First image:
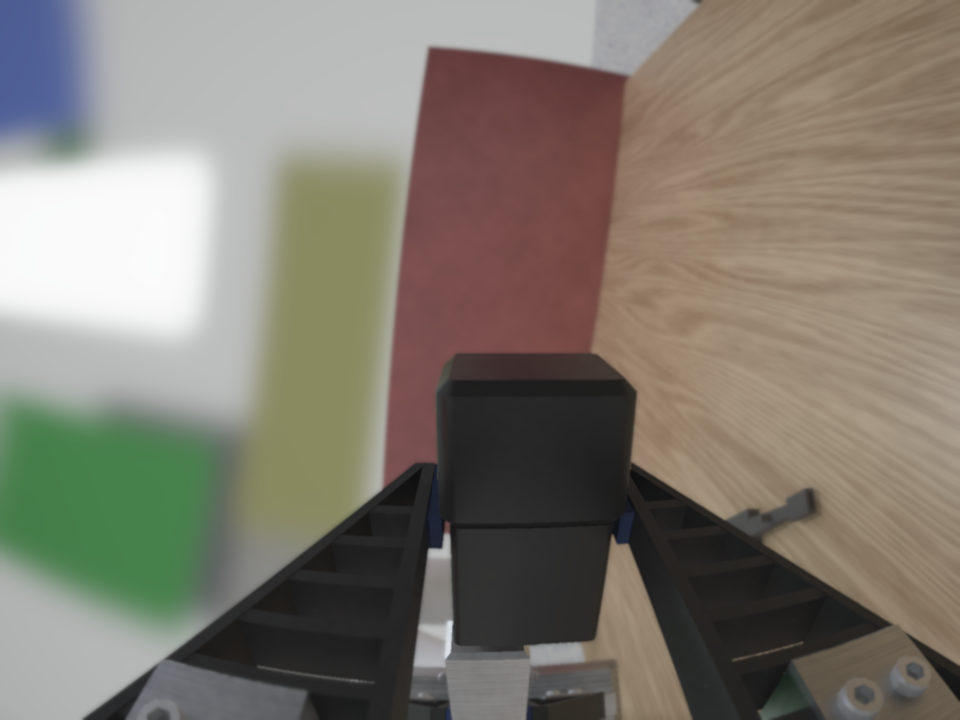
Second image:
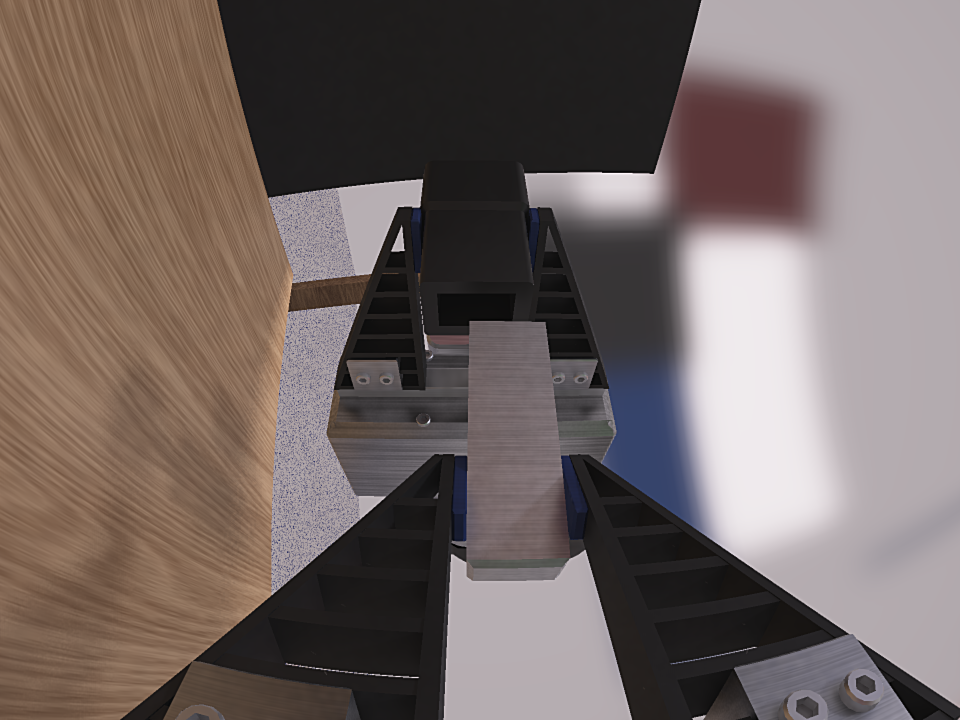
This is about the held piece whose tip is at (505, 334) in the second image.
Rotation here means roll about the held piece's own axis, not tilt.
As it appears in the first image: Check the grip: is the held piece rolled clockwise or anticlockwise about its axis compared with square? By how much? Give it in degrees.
0°
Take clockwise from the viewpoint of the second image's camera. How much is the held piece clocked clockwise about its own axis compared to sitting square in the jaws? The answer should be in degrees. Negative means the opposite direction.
0
